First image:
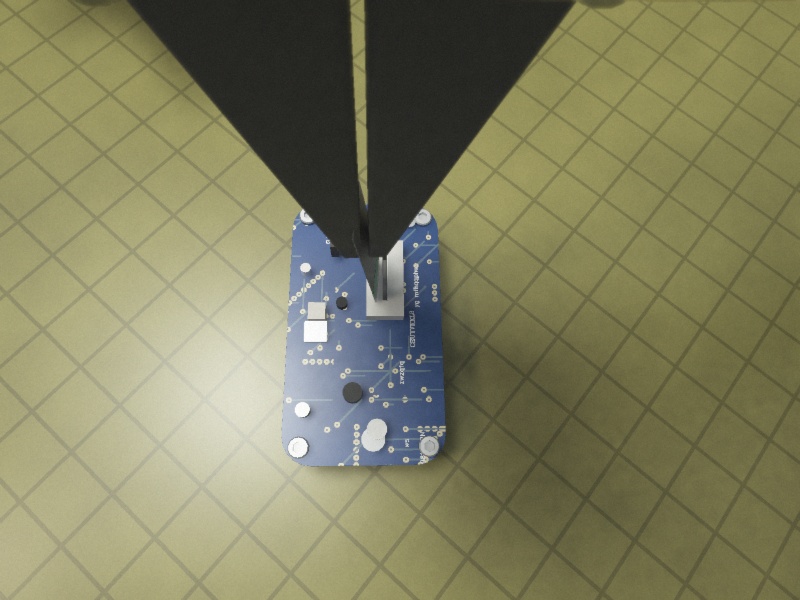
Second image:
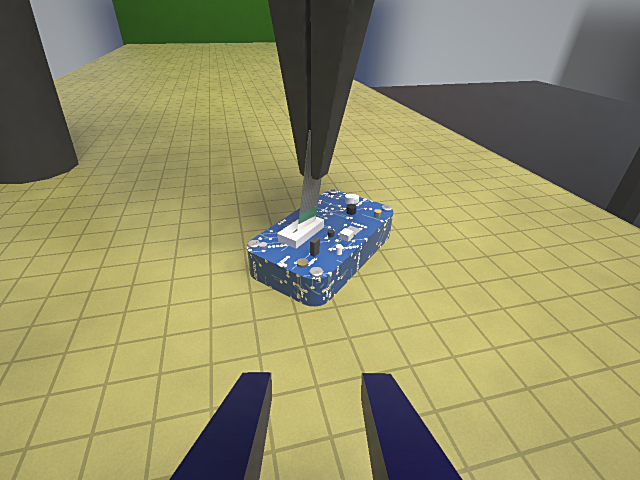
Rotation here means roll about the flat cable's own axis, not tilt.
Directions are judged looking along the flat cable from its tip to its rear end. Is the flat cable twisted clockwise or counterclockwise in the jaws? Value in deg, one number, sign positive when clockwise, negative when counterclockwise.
-7
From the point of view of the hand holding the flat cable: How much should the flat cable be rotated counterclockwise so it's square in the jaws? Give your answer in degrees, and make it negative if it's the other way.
7
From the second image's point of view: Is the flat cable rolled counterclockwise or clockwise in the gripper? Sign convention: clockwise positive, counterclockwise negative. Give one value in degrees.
7
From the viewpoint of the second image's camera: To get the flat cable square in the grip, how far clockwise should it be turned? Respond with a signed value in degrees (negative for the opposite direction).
-7
